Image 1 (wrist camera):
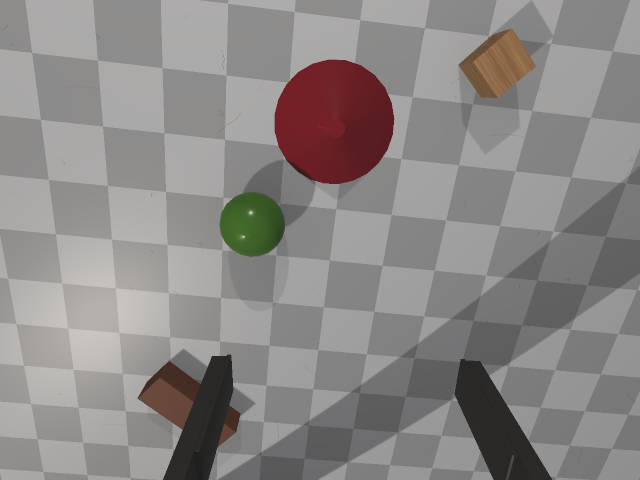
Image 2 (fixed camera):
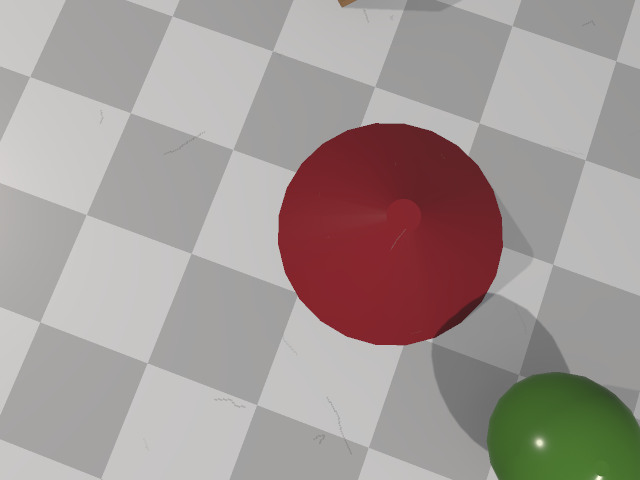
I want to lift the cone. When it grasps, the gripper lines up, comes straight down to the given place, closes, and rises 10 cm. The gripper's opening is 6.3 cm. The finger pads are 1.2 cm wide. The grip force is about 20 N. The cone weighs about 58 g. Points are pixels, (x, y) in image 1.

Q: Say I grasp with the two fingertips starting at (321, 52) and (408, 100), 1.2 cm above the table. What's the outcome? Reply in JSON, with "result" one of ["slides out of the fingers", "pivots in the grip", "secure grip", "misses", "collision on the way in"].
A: {"result": "misses"}
